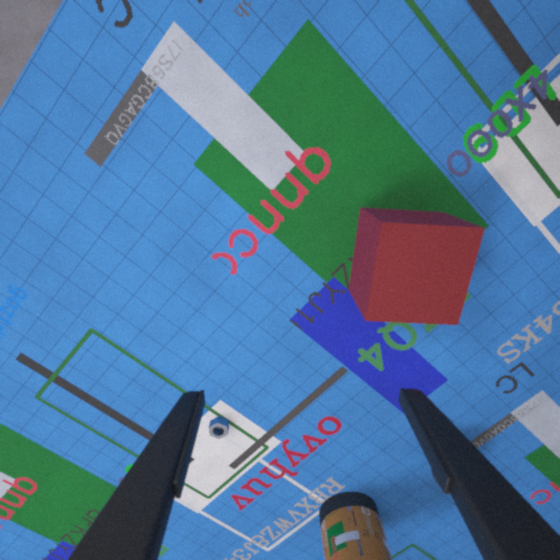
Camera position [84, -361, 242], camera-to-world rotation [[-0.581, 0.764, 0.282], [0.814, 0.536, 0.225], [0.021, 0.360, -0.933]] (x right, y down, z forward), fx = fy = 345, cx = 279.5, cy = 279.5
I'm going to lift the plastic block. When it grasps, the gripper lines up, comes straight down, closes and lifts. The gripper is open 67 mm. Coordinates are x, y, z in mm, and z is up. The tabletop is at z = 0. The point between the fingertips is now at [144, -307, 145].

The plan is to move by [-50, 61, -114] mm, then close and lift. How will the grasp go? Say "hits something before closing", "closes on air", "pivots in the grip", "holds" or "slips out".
holds

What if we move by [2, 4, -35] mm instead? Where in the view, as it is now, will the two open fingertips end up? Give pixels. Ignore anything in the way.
[224, 350] and [375, 348]

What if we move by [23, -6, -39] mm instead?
[184, 367] and [328, 366]

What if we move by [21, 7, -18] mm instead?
[200, 409] and [361, 407]

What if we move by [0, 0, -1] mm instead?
[205, 393] and [397, 391]
